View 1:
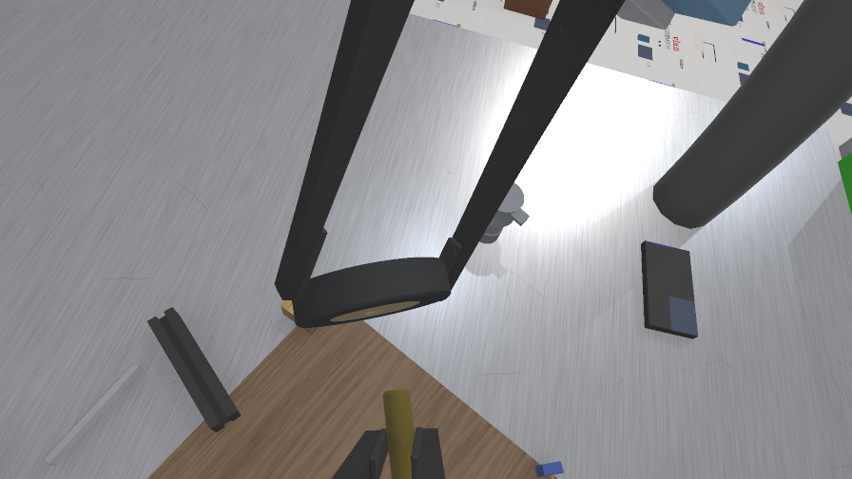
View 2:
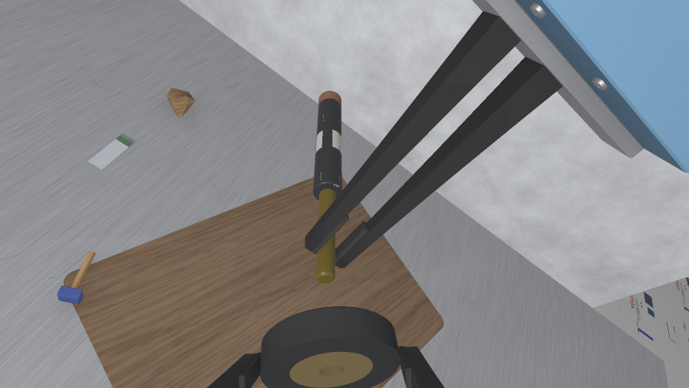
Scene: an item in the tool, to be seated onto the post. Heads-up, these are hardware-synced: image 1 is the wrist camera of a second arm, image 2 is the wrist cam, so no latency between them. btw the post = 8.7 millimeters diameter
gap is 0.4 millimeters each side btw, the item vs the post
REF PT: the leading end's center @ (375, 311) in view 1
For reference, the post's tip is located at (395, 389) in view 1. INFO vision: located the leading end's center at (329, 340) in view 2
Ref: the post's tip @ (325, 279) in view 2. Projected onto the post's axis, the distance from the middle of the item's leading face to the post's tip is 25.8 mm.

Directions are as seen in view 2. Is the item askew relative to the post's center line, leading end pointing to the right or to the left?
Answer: Left

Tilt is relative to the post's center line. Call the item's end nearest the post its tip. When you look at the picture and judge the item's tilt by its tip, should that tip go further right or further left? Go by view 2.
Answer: The tip should go further right.

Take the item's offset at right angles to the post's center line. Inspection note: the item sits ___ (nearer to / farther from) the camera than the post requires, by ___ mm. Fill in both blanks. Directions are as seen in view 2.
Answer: Farther from, 3.7 mm

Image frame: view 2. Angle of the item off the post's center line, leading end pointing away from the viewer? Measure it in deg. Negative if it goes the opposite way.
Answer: 1
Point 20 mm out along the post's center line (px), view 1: (388, 326)
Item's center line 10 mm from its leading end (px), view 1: (370, 282)
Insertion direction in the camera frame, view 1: [0.14, 0.95, -0.28]
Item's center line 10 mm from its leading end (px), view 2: (331, 366)
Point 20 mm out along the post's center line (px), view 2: (324, 322)
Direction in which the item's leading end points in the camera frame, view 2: [-0.11, -0.69, 0.72]
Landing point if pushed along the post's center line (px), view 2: (329, 284)
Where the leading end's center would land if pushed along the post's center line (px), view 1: (384, 391)
